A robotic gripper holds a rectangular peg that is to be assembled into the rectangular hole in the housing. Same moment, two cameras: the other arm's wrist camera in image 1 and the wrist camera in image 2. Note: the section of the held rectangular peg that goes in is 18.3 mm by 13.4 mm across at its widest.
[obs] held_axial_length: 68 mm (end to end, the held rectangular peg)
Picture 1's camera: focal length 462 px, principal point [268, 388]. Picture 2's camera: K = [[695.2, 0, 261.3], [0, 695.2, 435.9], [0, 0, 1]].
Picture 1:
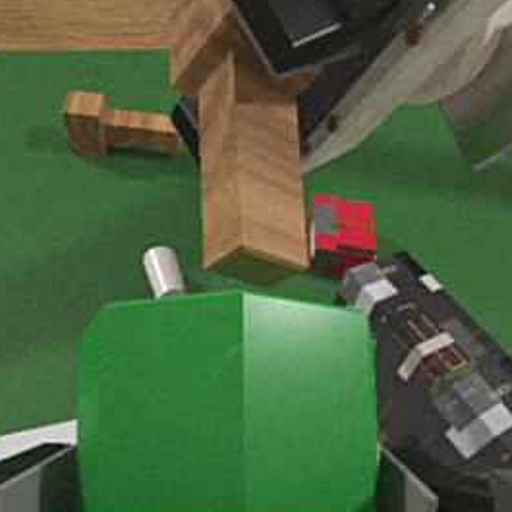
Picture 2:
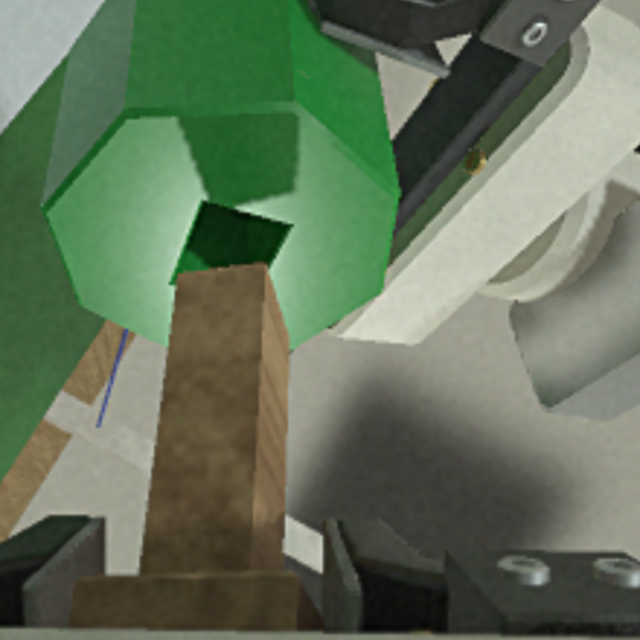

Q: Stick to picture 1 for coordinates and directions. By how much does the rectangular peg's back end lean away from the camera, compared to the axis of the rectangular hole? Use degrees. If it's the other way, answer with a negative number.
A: +3
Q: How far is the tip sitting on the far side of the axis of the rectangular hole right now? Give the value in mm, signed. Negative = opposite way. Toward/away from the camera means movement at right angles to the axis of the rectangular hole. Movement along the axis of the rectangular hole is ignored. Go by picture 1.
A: 0
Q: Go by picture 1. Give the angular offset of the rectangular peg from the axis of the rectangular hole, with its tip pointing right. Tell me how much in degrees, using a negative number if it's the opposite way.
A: +2
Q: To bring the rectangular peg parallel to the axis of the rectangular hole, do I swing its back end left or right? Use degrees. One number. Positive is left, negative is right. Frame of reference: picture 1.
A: -2
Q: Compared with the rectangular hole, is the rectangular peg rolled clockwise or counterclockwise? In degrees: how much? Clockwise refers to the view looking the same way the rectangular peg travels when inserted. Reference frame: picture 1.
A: Counterclockwise, 33 degrees
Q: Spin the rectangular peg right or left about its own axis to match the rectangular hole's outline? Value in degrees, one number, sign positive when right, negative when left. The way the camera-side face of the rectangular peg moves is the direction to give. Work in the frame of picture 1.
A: -33
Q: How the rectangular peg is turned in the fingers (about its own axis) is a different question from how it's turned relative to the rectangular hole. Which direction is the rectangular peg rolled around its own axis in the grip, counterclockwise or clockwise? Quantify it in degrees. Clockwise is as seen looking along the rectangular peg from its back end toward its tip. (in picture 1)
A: Counterclockwise, 13 degrees
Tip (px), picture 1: [256, 272]
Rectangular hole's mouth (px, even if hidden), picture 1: [235, 336]
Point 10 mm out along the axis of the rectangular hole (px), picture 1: [235, 290]
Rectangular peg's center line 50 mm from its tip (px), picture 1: [246, 72]
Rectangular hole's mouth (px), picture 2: [228, 256]
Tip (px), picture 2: [237, 303]
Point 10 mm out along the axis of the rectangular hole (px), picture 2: [228, 301]
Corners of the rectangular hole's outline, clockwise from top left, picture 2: [203, 202], [289, 226], [249, 301], [171, 283]
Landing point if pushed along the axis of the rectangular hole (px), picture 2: [236, 237]
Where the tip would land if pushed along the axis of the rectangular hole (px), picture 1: [257, 336]
